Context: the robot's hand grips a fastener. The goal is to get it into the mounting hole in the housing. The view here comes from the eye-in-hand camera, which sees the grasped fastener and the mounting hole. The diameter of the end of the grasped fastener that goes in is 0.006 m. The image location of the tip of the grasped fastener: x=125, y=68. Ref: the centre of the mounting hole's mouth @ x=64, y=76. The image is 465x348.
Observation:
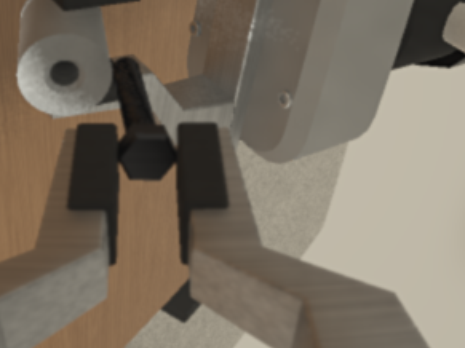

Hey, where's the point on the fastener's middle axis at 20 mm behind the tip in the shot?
x=136, y=113
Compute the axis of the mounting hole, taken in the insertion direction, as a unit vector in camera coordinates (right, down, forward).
[-0.14, -0.51, 0.85]
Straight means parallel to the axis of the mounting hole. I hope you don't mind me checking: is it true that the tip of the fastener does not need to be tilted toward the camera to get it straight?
No
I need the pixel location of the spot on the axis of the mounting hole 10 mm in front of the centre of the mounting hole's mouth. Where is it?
x=66, y=101
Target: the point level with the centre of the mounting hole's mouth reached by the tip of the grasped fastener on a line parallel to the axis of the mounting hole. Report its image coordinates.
x=124, y=65
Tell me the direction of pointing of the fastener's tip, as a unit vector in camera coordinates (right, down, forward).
[-0.14, -0.43, 0.89]
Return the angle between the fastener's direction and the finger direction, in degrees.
10°
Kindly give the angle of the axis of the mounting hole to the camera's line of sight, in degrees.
31°
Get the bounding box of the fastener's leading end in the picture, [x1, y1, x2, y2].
[112, 56, 138, 80]
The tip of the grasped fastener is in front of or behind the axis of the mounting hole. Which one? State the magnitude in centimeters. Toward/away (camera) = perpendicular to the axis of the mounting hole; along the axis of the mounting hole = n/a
in front, 0.07 cm
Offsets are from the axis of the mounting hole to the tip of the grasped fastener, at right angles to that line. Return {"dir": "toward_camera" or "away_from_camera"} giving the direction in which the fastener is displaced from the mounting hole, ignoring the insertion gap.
{"dir": "toward_camera"}
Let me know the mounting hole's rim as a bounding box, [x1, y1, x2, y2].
[49, 63, 79, 88]
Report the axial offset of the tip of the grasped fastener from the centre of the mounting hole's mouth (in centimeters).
0.15 cm
